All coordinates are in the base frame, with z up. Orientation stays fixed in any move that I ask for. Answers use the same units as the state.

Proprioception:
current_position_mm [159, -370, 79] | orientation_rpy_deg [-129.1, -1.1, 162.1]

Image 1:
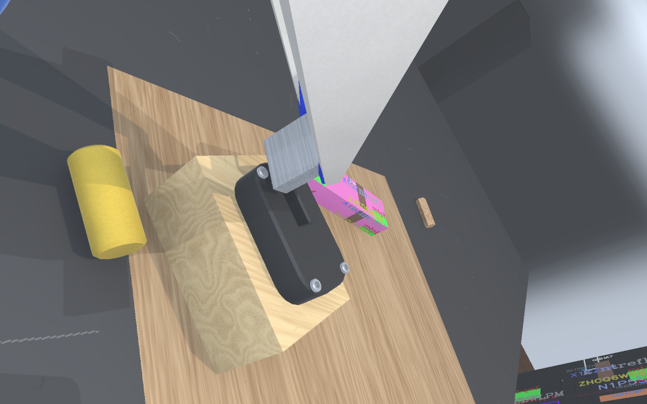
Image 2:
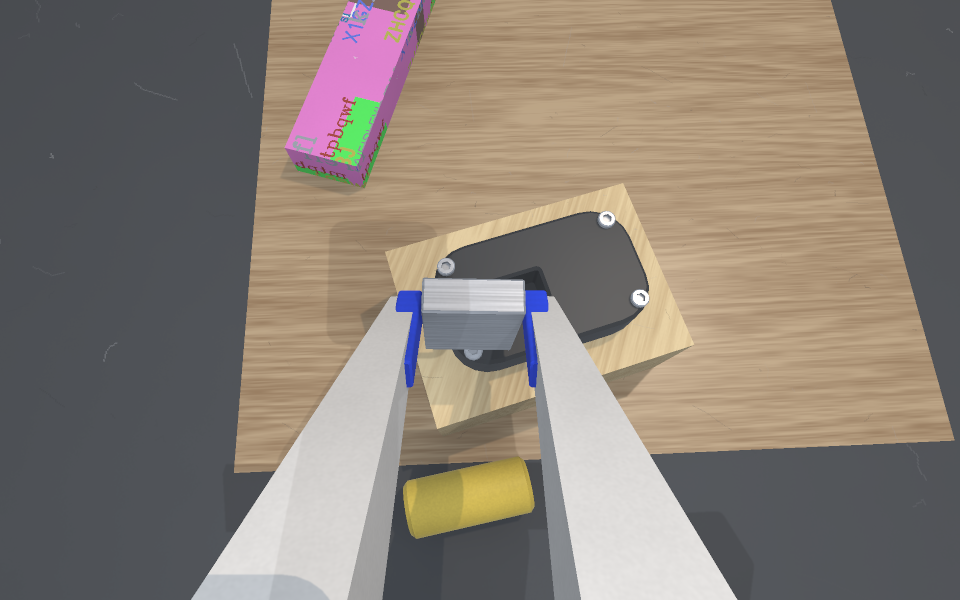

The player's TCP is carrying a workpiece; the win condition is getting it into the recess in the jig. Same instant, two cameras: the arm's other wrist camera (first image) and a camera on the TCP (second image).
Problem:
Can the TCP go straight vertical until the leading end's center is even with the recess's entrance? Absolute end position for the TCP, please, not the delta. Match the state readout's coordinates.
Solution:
[159, -370, 75]

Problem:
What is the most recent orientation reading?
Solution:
[-129.1, -1.1, 162.1]
